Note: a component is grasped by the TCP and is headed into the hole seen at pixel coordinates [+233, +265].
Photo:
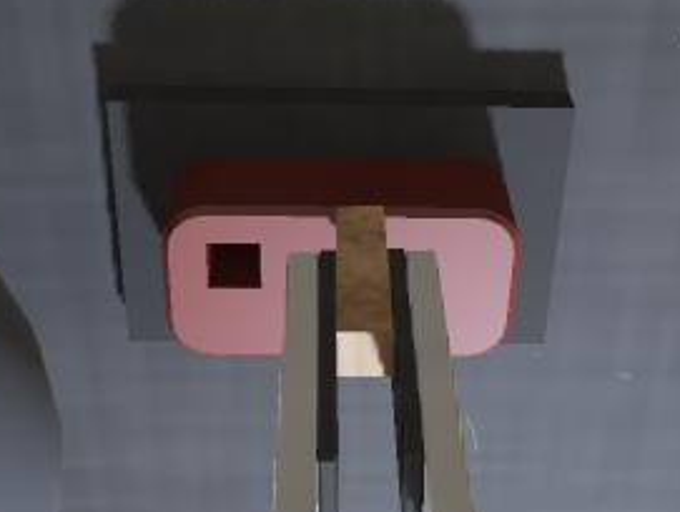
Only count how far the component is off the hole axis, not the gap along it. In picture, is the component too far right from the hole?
Yes
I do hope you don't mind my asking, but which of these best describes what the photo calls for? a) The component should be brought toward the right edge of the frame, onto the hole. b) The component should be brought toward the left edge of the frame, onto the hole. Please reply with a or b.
b
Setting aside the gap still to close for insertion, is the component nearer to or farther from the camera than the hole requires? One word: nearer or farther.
nearer
